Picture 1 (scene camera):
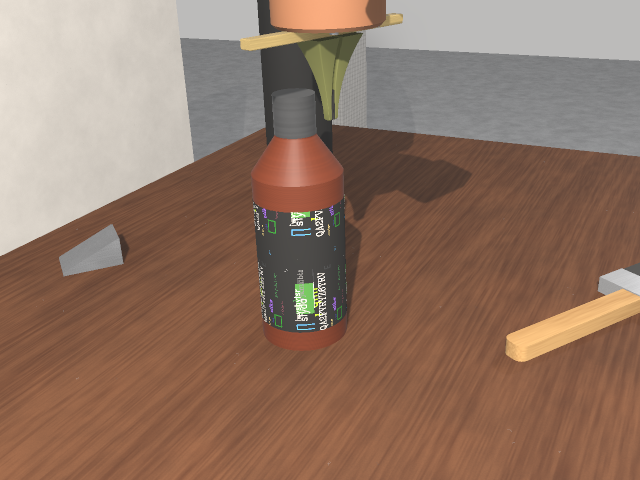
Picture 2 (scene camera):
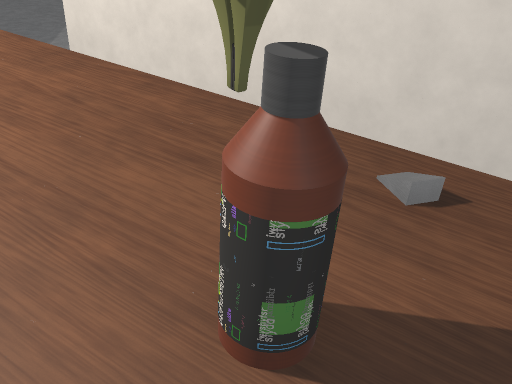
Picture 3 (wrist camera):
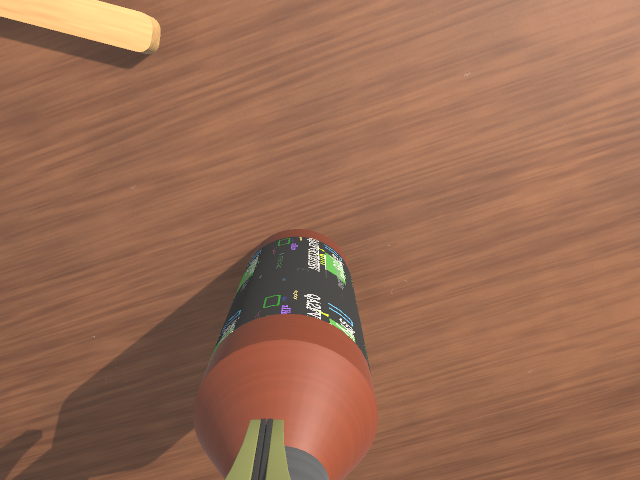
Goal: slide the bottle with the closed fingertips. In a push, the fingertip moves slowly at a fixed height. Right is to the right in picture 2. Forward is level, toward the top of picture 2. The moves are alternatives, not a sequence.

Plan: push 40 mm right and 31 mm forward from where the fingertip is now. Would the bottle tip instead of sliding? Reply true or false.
true

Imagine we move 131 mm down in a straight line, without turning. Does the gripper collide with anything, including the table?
Yes.

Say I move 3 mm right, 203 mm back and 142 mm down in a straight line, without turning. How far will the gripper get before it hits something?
All the way

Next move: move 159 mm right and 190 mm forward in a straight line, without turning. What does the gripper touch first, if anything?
The bottle
